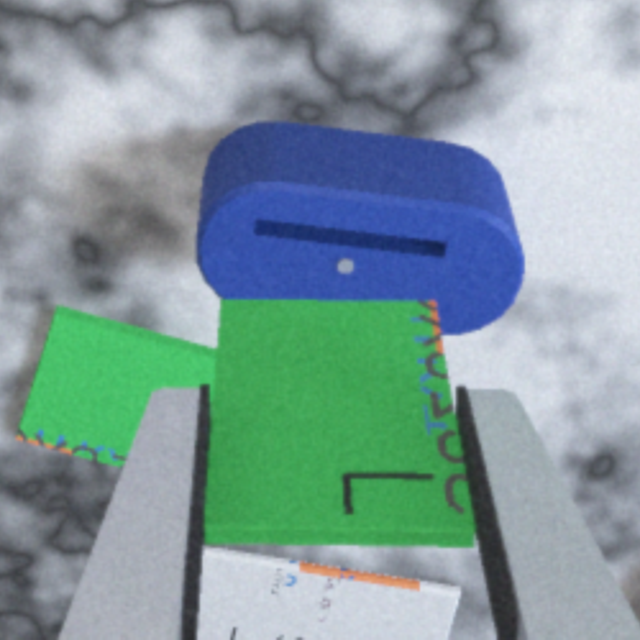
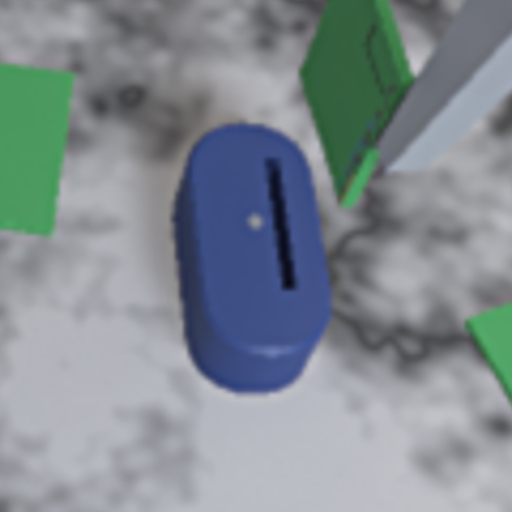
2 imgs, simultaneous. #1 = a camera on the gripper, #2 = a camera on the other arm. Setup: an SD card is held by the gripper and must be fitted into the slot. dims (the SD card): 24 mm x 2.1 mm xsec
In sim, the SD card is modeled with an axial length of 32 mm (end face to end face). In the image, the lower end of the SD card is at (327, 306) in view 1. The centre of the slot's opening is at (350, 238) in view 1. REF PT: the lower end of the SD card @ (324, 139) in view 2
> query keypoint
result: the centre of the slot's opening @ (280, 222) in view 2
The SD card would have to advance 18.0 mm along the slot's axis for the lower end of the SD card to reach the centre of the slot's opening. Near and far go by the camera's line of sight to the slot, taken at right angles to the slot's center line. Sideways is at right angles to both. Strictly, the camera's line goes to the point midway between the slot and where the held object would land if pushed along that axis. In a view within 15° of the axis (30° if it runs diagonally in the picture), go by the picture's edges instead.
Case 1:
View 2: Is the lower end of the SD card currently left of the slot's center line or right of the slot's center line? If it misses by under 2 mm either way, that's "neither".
neither

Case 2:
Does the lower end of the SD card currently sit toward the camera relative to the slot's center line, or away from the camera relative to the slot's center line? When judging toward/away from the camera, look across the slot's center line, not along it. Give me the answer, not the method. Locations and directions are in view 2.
Away

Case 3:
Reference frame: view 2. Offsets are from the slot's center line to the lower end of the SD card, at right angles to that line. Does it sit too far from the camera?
Yes.

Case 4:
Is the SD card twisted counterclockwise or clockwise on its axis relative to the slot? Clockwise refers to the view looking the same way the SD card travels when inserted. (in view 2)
Counterclockwise

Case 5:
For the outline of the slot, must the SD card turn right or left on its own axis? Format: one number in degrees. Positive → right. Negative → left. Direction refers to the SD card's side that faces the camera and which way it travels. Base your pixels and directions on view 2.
-8
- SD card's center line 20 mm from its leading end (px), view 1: (334, 438)
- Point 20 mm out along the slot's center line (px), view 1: (357, 347)
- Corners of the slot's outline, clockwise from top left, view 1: (255, 218), (447, 242), (444, 258), (253, 234)
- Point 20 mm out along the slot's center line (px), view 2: (308, 154)
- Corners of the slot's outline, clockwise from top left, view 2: (263, 156), (278, 156), (297, 290), (282, 290)
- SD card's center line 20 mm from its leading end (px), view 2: (360, 62)
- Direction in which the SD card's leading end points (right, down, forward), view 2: [-0.04, 0.45, 0.89]
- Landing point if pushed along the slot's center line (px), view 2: (298, 201)
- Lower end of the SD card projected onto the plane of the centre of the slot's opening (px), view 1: (323, 212)

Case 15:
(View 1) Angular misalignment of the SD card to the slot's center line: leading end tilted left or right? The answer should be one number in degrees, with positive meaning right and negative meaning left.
0

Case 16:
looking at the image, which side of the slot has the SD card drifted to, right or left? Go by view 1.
left
